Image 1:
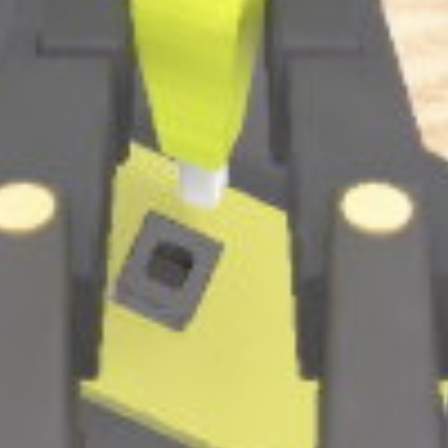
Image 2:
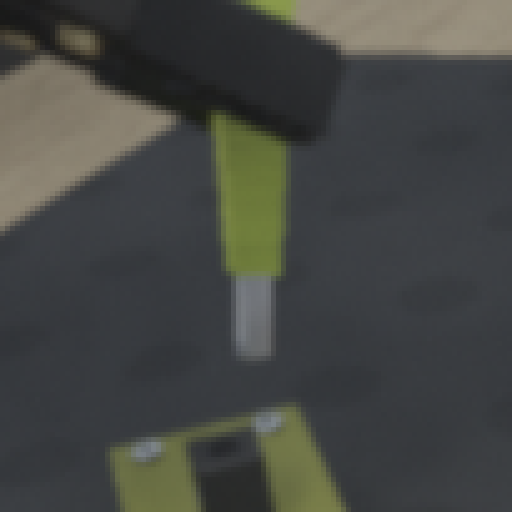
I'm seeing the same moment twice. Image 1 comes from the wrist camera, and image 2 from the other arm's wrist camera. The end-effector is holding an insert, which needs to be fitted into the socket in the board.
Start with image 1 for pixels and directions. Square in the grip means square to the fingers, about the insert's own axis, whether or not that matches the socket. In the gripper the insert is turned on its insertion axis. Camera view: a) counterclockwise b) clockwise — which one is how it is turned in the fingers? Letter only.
b

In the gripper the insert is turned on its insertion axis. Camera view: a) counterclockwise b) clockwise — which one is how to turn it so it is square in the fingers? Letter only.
a

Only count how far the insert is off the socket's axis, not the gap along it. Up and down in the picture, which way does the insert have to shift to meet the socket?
Down

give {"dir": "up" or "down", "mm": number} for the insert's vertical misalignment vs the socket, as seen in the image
{"dir": "up", "mm": 6.5}

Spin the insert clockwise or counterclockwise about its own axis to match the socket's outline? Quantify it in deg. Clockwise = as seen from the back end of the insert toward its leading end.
Can't tell exactly from this view: probably between 15° clockwise and 14° counterclockwise. A closer look or another angle would help.

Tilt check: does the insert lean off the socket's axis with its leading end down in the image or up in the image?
Down

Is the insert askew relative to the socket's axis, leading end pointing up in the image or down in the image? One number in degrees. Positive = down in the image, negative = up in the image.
15
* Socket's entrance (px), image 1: [170, 264]
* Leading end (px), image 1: [202, 189]
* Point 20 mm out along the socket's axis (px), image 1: [185, 233]
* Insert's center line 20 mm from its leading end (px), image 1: [201, 98]
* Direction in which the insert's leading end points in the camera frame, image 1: [0.00, 0.55, 0.84]
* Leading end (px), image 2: [255, 354]
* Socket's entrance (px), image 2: [223, 446]
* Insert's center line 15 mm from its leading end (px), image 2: [252, 245]
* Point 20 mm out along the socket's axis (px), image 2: [195, 318]
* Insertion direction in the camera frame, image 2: [0.15, 0.84, 0.52]
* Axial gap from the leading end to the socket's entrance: 12.6 mm
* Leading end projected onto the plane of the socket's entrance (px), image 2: [270, 434]
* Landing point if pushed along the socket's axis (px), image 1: [191, 211]

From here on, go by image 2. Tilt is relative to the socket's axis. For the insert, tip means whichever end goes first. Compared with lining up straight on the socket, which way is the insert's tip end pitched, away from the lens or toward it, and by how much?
Toward the lens, 12°

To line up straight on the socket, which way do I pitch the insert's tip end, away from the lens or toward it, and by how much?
Away from the lens, 12°

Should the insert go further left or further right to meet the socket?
left
